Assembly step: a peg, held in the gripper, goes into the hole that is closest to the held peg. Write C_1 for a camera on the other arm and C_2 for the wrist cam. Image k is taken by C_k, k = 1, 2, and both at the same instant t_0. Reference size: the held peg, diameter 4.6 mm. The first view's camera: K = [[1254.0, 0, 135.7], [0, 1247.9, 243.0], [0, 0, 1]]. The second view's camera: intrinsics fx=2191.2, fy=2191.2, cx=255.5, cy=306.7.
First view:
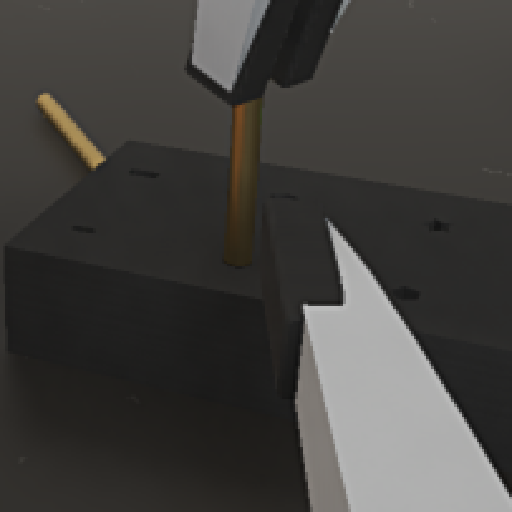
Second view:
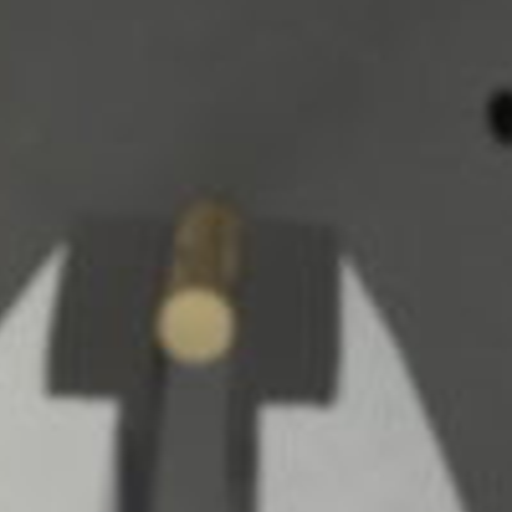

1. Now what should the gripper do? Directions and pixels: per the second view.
It's lined up and straight, so guide it straight in.
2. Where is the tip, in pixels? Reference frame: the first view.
[237, 259]
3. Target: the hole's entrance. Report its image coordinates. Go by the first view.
[237, 260]
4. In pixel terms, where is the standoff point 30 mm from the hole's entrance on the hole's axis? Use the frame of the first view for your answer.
[249, 82]
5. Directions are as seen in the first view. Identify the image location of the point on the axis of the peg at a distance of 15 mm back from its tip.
[243, 173]
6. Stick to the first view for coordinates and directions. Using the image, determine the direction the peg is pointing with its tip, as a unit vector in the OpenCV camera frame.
[-0.02, 0.90, 0.44]
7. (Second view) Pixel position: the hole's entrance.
[213, 223]
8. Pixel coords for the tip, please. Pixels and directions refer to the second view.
[212, 224]
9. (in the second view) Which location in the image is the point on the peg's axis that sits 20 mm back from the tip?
[206, 261]
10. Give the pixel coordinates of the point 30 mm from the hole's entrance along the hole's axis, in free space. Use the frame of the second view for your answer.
[203, 281]
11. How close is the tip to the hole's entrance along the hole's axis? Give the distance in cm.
0.0 cm
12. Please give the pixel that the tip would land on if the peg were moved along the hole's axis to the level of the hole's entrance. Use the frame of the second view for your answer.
[212, 224]
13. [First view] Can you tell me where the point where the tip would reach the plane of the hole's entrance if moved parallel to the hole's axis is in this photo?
[237, 260]
